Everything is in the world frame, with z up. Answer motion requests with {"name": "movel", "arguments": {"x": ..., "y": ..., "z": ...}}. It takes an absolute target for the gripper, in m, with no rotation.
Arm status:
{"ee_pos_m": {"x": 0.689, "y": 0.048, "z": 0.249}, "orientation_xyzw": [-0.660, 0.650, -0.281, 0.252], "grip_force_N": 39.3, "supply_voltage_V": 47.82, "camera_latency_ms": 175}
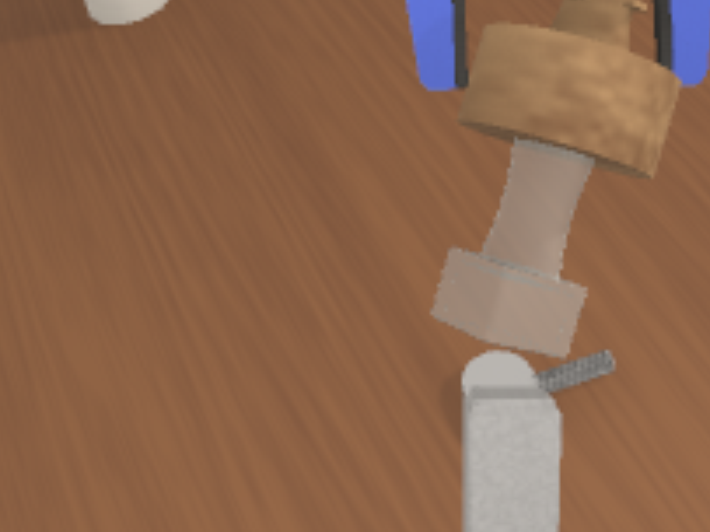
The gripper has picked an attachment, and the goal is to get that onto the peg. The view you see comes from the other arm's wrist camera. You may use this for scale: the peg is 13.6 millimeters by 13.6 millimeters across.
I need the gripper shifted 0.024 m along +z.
{"name": "movel", "arguments": {"x": 0.689, "y": 0.048, "z": 0.273}}
